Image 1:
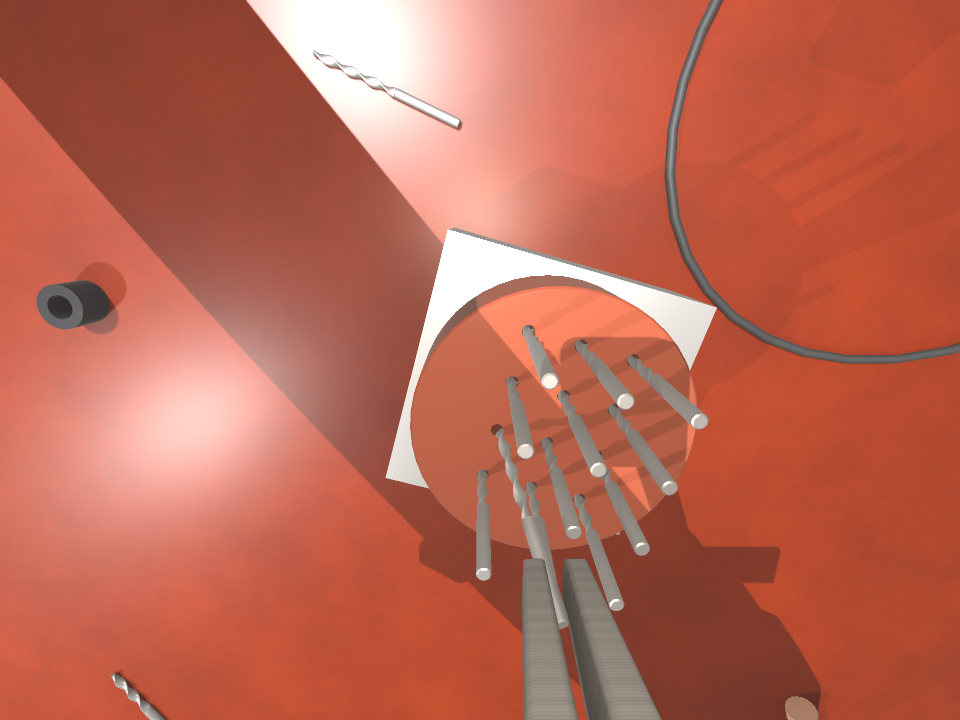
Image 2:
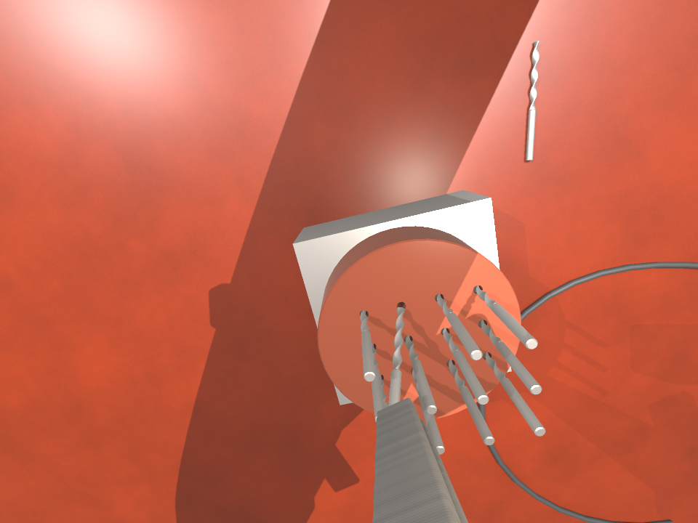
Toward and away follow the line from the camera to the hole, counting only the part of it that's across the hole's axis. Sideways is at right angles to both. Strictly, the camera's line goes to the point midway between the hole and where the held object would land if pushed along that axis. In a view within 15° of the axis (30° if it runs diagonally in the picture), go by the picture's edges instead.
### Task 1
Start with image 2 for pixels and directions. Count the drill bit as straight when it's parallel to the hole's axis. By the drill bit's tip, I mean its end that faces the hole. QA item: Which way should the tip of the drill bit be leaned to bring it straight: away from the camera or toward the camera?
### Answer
The tip should be leaned 14° away from the camera.

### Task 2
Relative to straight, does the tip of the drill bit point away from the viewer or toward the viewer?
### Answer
toward

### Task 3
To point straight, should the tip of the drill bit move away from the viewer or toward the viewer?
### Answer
away

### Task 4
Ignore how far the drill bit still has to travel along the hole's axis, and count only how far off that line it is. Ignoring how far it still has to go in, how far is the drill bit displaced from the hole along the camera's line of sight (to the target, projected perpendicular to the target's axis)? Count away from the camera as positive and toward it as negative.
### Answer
+1 mm

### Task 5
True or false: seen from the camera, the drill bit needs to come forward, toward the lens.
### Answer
True

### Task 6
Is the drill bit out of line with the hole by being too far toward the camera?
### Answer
No

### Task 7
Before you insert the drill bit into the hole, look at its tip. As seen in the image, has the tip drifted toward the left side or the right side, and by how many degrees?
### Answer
The right side, 16 degrees

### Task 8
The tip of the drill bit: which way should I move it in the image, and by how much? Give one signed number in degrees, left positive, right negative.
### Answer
16°
